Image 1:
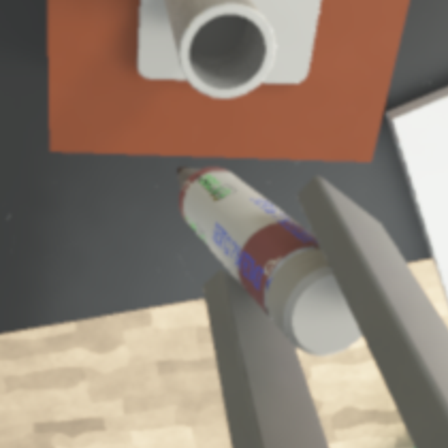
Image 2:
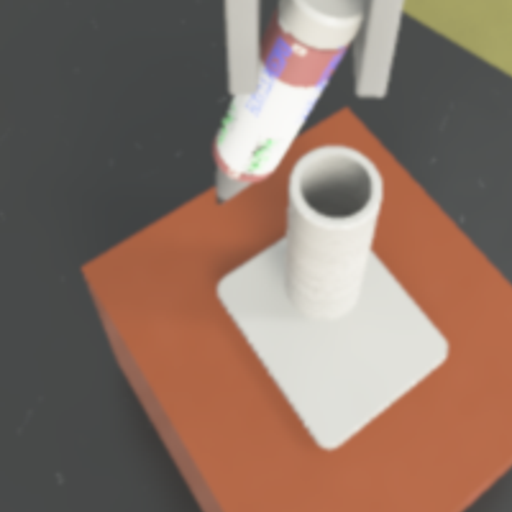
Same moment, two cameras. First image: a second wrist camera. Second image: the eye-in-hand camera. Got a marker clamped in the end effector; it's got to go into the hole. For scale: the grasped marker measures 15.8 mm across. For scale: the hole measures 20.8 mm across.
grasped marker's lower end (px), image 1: (179, 170)
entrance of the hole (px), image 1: (227, 52)
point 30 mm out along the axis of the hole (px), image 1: (245, 92)
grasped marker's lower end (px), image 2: (218, 202)
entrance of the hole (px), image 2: (335, 185)
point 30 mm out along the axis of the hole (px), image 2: (344, 125)
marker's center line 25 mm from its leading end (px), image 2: (242, 157)
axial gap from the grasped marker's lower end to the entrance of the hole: 7.3 mm
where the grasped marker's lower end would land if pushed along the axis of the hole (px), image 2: (219, 215)
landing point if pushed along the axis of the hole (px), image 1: (177, 158)
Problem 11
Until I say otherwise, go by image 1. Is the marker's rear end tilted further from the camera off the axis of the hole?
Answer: no
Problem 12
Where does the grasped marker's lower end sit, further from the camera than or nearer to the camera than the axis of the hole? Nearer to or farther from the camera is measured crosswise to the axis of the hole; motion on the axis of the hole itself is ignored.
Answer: further
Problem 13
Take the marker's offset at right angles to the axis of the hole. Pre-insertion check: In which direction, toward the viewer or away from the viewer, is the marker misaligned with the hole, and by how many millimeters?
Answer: Away from the viewer, 26.0 mm
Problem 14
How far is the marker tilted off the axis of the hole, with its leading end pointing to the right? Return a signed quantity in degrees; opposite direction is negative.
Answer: -14
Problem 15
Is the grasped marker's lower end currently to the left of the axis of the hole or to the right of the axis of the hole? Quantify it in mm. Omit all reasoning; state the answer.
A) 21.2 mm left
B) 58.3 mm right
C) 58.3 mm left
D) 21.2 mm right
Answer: A
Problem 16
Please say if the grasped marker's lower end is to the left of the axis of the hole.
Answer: yes
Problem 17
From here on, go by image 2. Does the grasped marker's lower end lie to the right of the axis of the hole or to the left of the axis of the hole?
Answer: left
